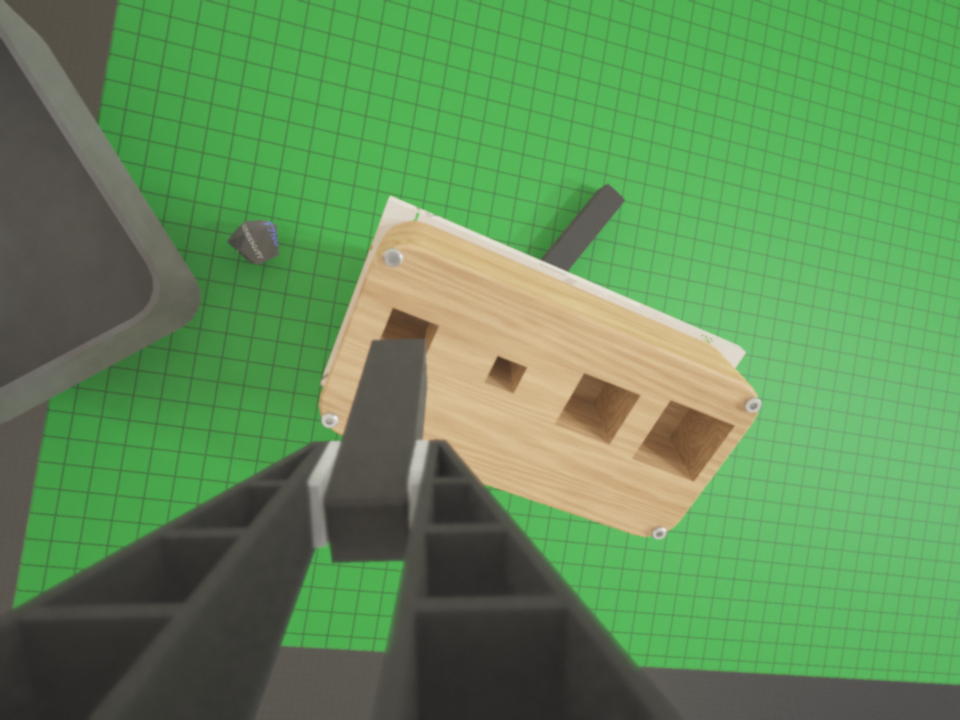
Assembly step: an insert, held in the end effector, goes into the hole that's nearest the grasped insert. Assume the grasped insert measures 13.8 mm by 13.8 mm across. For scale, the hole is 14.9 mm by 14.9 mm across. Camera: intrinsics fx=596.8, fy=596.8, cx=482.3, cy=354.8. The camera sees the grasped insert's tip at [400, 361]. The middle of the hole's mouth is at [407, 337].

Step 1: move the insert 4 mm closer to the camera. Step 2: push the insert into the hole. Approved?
Not yet. That move goes the wrong way. Turn the insert 24° clockwise, as seen from its back end. Shift the insert 4 mm farther from the camera. Then slide it straight in.

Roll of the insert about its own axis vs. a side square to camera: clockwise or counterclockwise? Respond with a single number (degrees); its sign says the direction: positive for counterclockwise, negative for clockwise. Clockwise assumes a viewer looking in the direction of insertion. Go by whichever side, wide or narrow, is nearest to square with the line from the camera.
13

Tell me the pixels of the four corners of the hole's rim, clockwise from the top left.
[392, 307], [439, 325], [421, 366], [375, 349]

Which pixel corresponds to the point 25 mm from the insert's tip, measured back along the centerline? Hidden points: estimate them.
[391, 410]

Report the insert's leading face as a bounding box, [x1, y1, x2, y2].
[375, 340, 424, 382]

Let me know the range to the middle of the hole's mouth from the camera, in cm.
18.2 cm

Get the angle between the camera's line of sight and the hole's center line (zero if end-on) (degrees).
25

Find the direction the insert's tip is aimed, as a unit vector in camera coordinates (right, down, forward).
[-0.04, -0.43, 0.90]

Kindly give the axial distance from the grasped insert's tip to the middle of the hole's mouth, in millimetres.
24

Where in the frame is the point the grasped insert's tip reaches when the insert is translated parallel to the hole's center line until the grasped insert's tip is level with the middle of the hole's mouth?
[408, 325]

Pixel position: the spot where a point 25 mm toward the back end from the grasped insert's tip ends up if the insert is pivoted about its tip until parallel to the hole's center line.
[390, 411]

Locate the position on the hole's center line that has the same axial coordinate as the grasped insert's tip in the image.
[399, 374]
